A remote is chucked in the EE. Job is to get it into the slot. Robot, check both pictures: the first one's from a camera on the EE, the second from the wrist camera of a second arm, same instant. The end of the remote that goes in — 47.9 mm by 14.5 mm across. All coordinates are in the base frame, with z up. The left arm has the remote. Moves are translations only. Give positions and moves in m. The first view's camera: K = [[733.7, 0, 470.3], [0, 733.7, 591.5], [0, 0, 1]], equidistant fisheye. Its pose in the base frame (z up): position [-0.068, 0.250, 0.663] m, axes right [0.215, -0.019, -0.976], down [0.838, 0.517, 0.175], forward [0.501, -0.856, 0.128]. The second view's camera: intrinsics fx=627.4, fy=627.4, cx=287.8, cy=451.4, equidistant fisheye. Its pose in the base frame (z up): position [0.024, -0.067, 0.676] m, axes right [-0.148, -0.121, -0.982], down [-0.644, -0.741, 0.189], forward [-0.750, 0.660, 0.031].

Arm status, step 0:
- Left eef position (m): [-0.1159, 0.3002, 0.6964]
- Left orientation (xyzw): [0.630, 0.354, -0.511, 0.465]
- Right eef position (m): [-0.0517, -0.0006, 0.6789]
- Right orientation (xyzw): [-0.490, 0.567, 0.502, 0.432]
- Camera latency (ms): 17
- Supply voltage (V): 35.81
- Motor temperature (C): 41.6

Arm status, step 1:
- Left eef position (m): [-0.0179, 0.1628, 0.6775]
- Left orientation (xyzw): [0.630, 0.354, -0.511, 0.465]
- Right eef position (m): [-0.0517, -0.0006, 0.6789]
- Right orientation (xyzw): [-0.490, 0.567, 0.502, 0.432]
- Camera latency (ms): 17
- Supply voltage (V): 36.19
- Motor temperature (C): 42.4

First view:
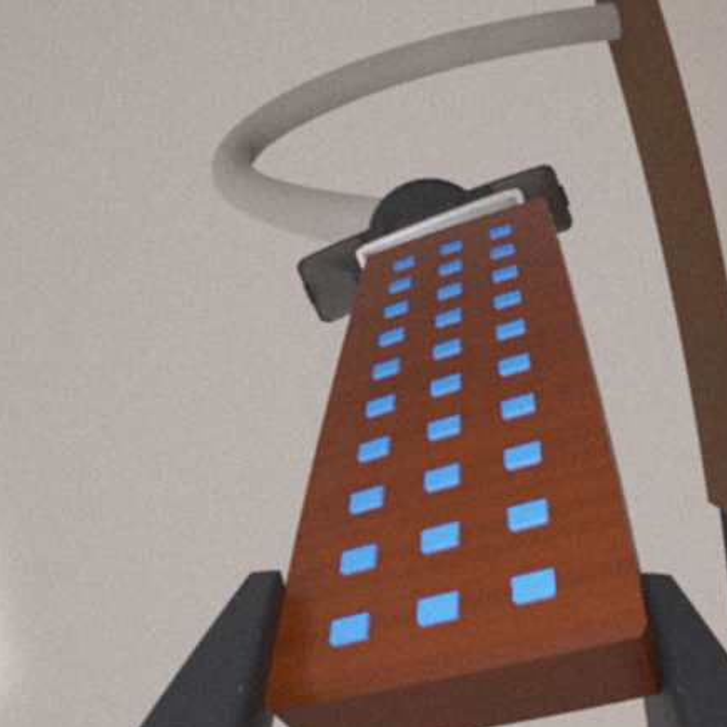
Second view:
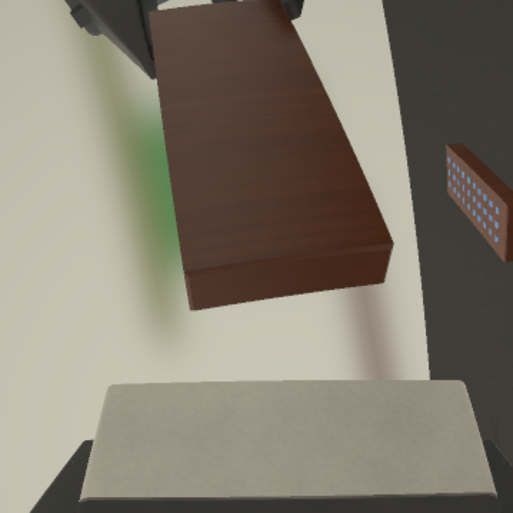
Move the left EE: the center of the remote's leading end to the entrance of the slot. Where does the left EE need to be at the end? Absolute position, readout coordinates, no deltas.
[-0.0146, 0.1130, 0.6841]
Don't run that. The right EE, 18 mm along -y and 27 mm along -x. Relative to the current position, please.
[-0.0270, -0.0180, 0.0000]
